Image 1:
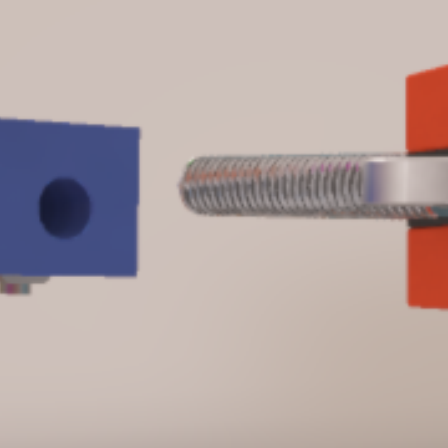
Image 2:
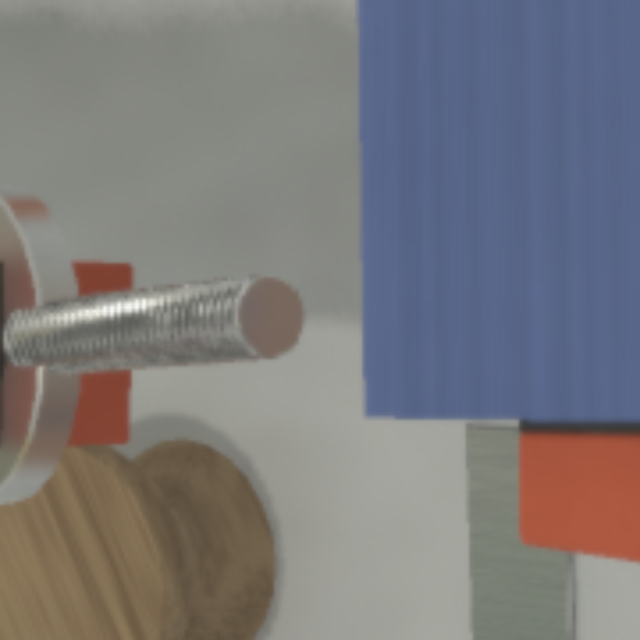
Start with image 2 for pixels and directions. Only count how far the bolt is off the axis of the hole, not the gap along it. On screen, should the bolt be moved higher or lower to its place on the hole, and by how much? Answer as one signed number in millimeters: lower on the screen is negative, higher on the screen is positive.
+3 mm

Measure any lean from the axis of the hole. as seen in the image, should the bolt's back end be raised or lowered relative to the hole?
it should be raised.

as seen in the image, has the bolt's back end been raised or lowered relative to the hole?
it's been lowered.

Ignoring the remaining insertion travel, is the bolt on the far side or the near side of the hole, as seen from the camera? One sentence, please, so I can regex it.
It is on the near side.
